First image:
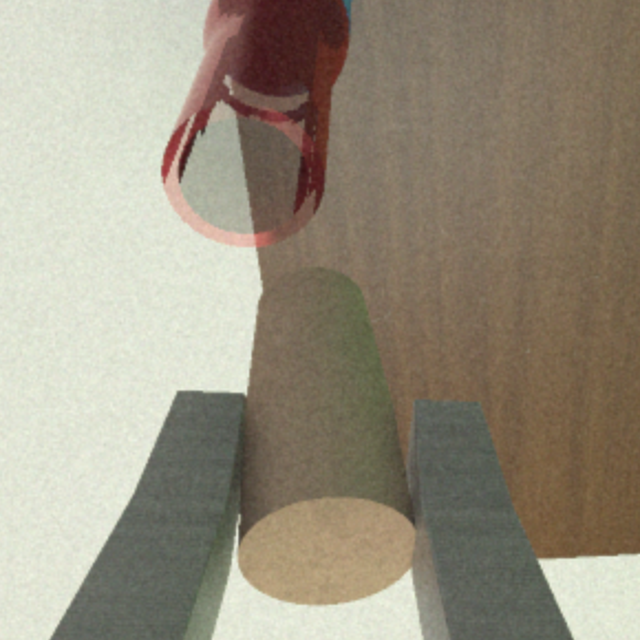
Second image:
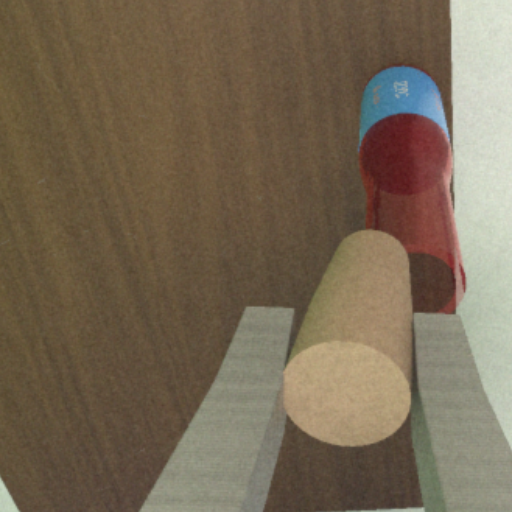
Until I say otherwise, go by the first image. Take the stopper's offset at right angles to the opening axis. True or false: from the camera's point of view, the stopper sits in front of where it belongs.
False
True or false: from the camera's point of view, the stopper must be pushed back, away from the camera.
False
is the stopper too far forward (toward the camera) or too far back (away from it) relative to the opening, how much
too far back, 14.6 mm
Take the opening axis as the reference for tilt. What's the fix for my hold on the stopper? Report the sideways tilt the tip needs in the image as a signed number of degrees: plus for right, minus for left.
6°
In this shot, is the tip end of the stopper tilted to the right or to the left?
It's tilted to the left.
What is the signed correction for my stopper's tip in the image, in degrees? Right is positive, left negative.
6°
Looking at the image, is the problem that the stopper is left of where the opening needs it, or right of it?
It's right of it.
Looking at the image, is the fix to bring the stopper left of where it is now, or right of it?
The fix is to bring it left.
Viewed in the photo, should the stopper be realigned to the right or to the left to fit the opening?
Left
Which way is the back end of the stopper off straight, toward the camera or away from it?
Away from the camera, by 6°.
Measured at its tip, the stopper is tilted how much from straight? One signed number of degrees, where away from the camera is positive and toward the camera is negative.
-6°
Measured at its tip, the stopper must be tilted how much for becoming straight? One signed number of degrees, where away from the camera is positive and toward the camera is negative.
+6°
